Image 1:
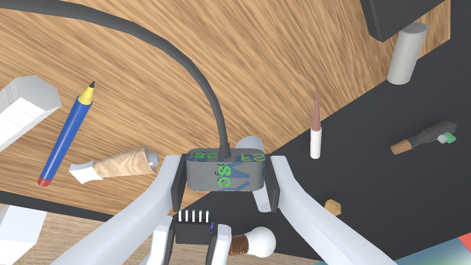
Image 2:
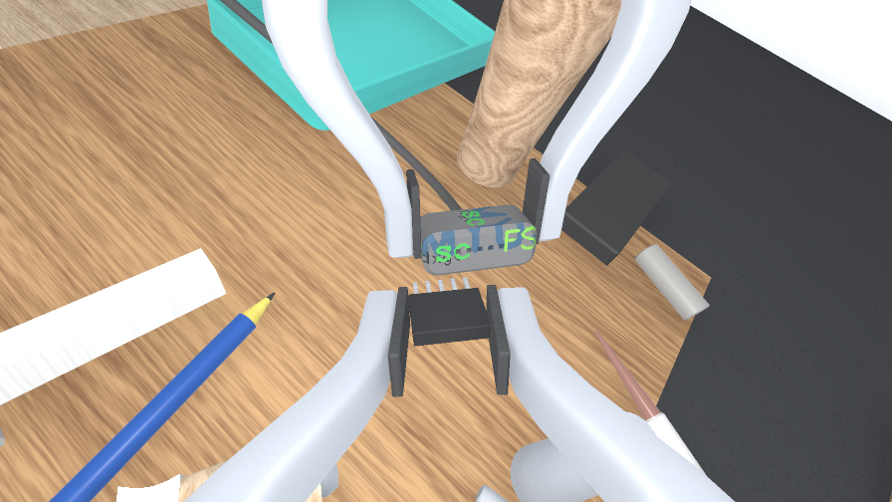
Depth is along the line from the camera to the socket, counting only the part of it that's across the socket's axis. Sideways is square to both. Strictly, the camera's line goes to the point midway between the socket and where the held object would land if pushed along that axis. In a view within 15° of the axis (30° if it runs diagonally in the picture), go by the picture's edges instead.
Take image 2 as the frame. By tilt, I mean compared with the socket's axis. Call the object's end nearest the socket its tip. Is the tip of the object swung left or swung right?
It's swung right.
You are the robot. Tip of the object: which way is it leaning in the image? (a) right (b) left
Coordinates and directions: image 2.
a
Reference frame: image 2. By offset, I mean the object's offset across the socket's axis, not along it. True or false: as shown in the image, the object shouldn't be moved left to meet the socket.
True
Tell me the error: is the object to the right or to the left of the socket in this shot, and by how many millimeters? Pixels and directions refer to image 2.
To the left, 14.7 millimeters
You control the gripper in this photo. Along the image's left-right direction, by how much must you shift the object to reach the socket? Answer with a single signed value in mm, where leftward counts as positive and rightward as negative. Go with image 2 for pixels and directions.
-14.7 mm
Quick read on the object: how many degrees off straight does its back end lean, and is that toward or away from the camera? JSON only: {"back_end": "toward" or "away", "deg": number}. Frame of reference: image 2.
{"back_end": "away", "deg": 3.2}
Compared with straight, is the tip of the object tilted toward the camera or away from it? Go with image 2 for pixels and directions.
The tip is tilted 3.2° toward the camera.
